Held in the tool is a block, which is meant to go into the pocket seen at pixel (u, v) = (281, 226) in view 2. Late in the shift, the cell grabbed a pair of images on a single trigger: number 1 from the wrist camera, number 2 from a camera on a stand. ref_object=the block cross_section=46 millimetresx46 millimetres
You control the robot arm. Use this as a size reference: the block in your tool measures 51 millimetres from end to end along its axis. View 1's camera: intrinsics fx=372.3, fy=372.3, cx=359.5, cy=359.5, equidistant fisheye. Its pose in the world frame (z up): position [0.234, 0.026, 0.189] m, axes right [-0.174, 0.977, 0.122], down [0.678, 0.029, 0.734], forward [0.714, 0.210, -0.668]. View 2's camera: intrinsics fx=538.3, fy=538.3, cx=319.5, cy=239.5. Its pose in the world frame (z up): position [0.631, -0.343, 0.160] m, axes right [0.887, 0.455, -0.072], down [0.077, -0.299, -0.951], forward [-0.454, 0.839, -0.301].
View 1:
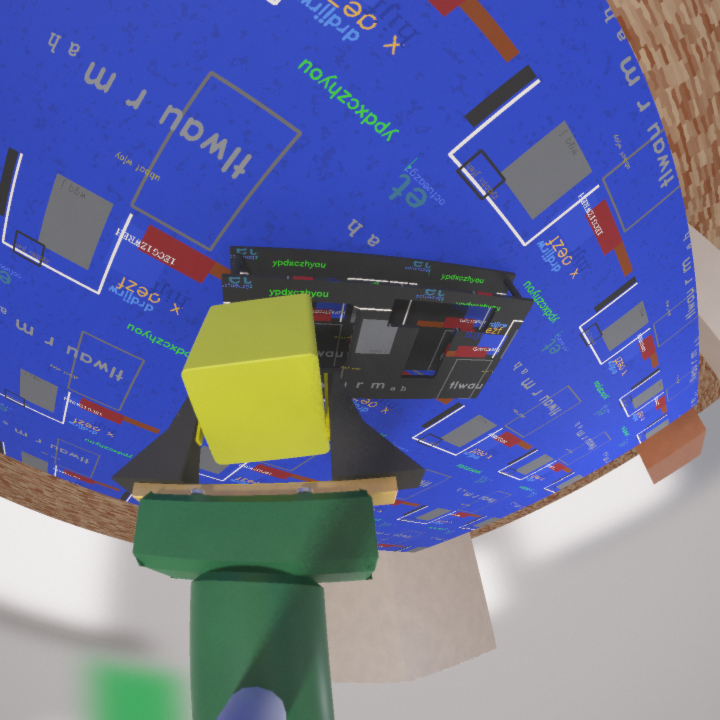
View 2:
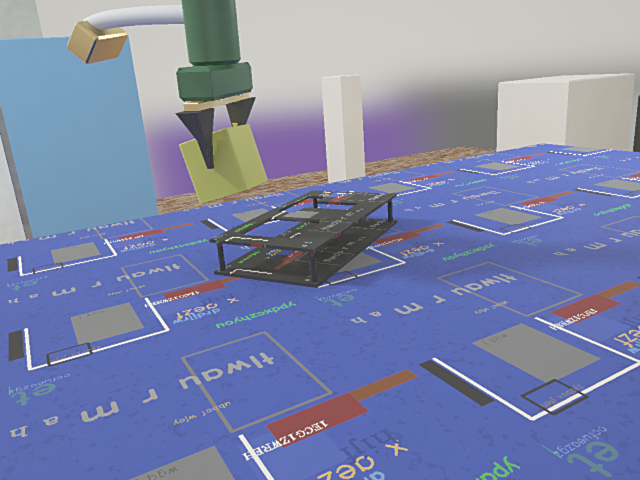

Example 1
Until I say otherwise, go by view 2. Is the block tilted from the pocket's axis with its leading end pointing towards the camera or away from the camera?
towards

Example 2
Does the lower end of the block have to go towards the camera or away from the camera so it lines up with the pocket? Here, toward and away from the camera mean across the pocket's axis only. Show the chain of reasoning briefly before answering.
View 2: leading end at [235, 192], pocket at [281, 226]
View 1: leading end at [266, 344], pocket at [307, 338]
Let g be the gap along the axis, d the offset away from view 2's camera, and s the offset to the right in view 2
s ≈ -36.3 mm
In view 2 it looks 32.5 mm out along the axis: 0.96 g + 0.27 d + 0.01 s = 32.5
In view 1 it looks -18.8 mm across the axis (right is positive): 0.87 d + 0.49 s = -18.8
Solving: g = 34.6 mm, d = -1.2 mm
=> away

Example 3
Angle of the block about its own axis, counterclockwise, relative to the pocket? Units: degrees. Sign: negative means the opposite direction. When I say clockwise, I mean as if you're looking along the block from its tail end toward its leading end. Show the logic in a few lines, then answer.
Across its leading end, its midline runs from [213, 199] to [258, 185]
Matched to the pocket, that would run from [215, 198] to [255, 186]
So it's rolled about 10° counterclockwise
=> +10

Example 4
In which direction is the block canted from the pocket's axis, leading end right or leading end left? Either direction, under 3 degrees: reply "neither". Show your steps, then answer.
Leading end at [235, 192]
50 mm back along its center line: [215, 135]
If it were straight, that would be at [227, 132]
The difference has a component of 13.2 px left
At about 1.23 px/mm, that's 13.2 / 1.23 = 10.7 mm
Its tail end leans asin(10.7 / 50) = 12° that way, so its leading end points right
=> right

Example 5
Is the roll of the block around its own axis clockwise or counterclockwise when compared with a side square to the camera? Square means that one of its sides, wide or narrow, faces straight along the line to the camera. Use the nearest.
clockwise
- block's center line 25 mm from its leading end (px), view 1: [263, 374]
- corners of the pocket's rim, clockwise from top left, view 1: [261, 301], [359, 306], [345, 370], [262, 367]
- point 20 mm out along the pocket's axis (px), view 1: [307, 364]
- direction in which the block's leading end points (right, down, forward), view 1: [-0.16, -0.53, 0.83]
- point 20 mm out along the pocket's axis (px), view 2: [279, 204]
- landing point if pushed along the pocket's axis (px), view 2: [239, 231]
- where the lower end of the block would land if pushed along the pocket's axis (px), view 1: [270, 298]

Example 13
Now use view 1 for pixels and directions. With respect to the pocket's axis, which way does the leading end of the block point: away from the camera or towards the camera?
away

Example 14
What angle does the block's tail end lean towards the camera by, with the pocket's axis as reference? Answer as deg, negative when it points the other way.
+15

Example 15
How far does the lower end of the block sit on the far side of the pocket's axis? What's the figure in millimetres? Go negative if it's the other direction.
-29.6

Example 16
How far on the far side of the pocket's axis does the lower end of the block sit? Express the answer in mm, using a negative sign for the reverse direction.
-29.6
